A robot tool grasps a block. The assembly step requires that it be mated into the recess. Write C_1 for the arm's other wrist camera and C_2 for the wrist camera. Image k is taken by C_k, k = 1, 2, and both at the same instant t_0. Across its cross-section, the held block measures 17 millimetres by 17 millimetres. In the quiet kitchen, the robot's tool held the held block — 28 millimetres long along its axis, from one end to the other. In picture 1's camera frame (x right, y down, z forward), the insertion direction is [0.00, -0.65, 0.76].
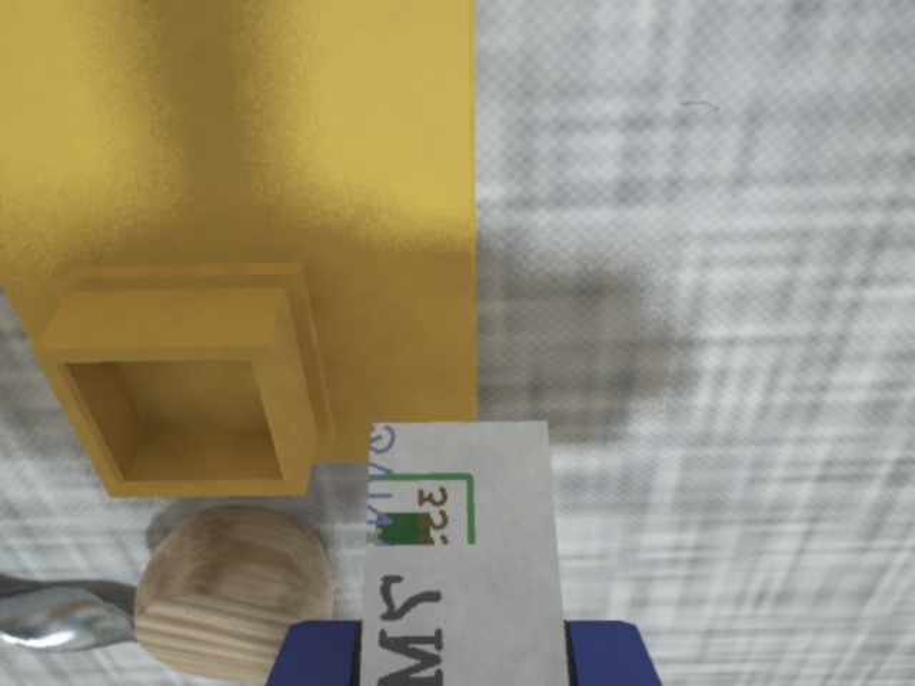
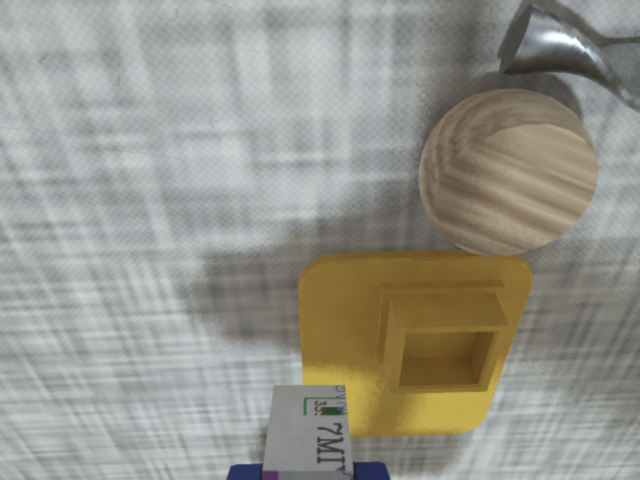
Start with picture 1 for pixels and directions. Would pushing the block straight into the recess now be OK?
Not yet. Tilt the block's tail end 6° left and 20° to the near side, pivoting on its tip. Shift the block 31 mm left and 16 mm to the far side. Then slide it straight in.
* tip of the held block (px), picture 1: [458, 451]
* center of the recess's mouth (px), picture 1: [181, 429]
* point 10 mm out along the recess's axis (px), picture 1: [155, 494]
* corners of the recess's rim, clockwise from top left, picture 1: [62, 366], [249, 363], [282, 483], [122, 485]
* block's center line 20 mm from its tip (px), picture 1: [462, 655]
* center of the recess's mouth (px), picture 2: [444, 362]
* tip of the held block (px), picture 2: [309, 414]
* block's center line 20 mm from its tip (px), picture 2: [308, 475]
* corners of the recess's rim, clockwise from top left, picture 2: [406, 335], [495, 333], [478, 386], [398, 388]
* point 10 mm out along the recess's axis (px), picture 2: [453, 396]
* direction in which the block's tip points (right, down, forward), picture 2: [-0.01, -0.30, 0.95]
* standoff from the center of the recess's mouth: 10 mm
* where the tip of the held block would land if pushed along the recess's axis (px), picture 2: [309, 380]
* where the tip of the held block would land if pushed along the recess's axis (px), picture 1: [458, 387]

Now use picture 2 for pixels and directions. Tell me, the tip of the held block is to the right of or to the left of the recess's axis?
left

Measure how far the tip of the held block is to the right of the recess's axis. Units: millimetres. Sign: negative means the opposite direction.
-35
